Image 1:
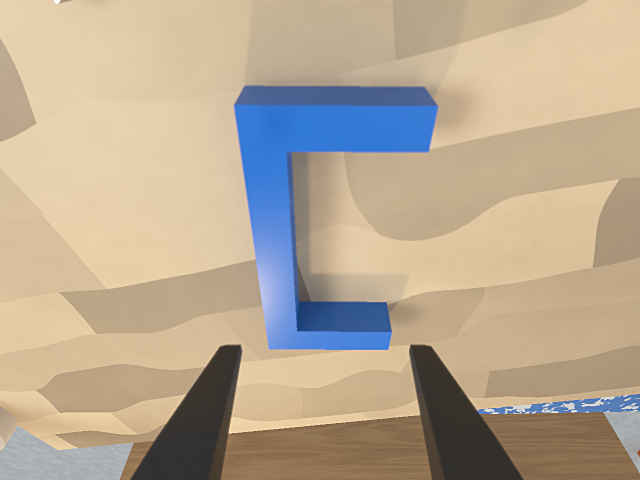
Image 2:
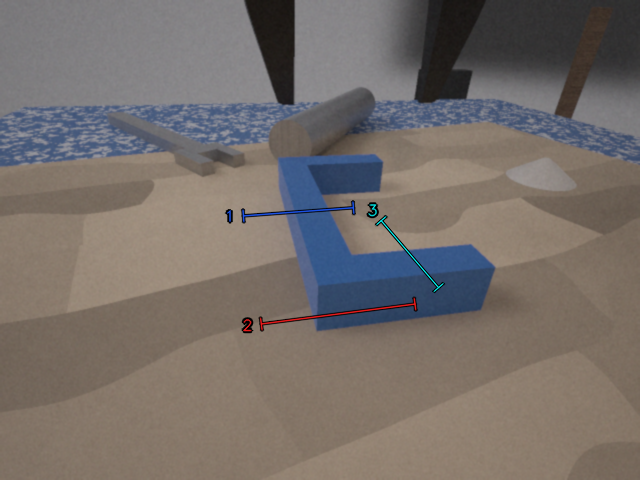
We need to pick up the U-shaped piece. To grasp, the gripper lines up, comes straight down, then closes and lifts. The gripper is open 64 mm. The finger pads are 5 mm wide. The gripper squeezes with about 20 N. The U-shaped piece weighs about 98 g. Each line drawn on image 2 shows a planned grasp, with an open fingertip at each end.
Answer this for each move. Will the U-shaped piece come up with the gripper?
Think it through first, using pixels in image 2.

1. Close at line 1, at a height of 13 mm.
Open fingertips: [243, 215] and [353, 207]
Way in: clear.
The fingers overlap it by 10 mm from their tips.
Width at the pads: 17 mm
Once gripped, the pads press on it head-on.
Weight: about 98 g
Center of mass: [334, 216], 16 mm horizontally from the middle of where it's gripped
The pads can hold that.
Answer: Yes.
